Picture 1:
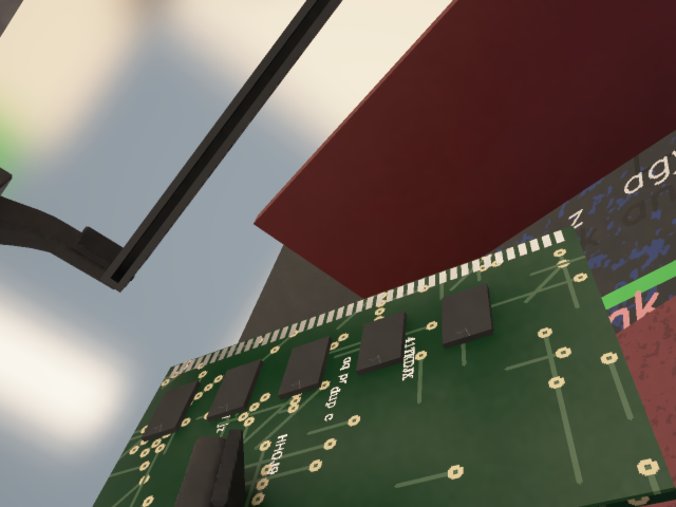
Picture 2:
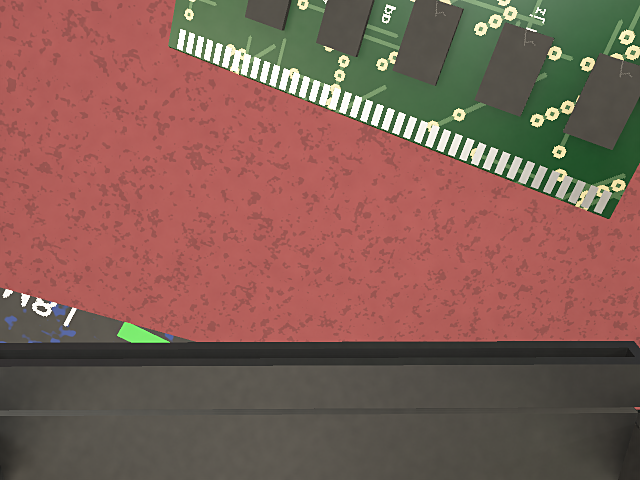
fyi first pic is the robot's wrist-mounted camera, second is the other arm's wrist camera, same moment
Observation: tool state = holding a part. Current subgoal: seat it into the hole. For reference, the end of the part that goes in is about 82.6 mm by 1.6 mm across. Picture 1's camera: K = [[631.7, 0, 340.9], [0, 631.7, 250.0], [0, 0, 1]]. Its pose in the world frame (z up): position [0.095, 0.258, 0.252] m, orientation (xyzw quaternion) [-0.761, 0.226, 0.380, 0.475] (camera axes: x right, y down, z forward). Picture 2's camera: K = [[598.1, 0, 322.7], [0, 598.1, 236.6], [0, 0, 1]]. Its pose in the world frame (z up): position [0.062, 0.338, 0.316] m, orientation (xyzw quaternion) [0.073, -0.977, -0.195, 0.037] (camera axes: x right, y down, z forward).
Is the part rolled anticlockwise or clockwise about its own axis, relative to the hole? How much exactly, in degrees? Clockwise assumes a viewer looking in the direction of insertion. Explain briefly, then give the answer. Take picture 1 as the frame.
Across its leading end, its midline runs from (180, 366) to (562, 232)
Matched to the hole, that would run from (235, 417) to (507, 156)
So it's rolled about 24° clockwise
Answer: clockwise, 24°

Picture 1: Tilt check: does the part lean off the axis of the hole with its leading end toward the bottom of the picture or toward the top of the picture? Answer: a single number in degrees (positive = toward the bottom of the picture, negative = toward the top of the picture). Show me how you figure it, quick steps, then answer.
Leading end at (349, 307)
30 mm back along its center line: (324, 426)
If it were straight, that would be at (360, 391)
The difference has a component of 39.0 px toward the bottom of the picture
At about 6.19 px/mm, that's 39.0 / 6.19 = 6.3 mm
Its tail end leans asin(6.3 / 30) = 12° that way, so its leading end points toward the top of the picture
Answer: -12

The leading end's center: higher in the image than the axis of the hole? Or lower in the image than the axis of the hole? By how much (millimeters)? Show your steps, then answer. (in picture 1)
Leading end at (349, 307), hole at (228, 127)
Gap along the axis ≈ 20.3 mm
Pushed straight in, it lands at (345, 270)
Its miss has a component of 144.3 px toward the bottom of the picture
Scale that way ≈ 4.72 px/mm
Offset = 144.3 / 4.72 = 30.6 mm
Answer: lower, 30.6 mm

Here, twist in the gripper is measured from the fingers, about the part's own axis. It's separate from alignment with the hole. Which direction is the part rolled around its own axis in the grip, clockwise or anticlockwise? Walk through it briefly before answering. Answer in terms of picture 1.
Across its leading end, its midline runs from (180, 366) to (562, 232)
Square in the fingers, that would run from (145, 288) to (569, 327)
So it's rolled about 29° anticlockwise
Answer: anticlockwise

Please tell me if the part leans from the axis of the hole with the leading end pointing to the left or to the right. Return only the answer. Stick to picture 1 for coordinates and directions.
right

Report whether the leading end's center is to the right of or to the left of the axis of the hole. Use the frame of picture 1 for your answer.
right

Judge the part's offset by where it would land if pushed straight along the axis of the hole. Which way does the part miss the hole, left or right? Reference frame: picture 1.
right
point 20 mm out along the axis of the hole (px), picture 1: (213, 141)
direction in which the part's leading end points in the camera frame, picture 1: [0.14, -0.50, 0.86]
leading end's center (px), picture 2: (367, 124)
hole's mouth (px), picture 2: (314, 353)
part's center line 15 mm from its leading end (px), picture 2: (396, 36)
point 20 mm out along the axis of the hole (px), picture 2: (314, 211)
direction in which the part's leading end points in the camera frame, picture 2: [-0.28, 0.87, 0.41]
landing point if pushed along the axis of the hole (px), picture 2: (363, 231)
